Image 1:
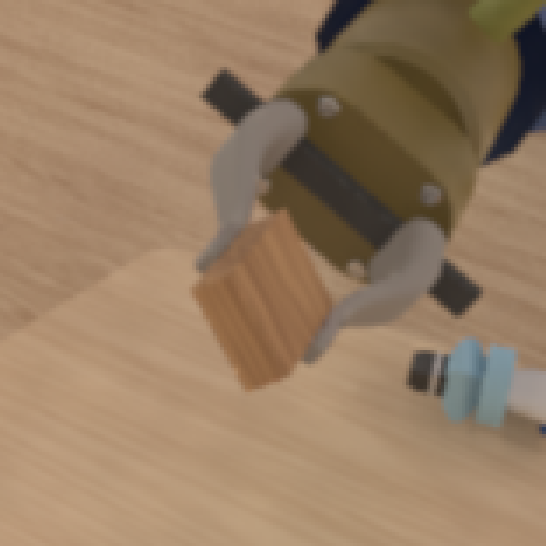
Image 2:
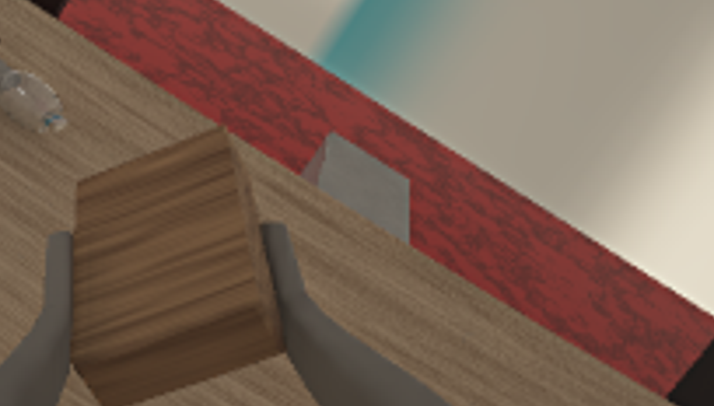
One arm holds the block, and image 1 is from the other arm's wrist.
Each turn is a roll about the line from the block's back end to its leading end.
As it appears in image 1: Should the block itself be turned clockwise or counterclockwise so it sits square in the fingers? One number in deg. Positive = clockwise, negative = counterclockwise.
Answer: -23
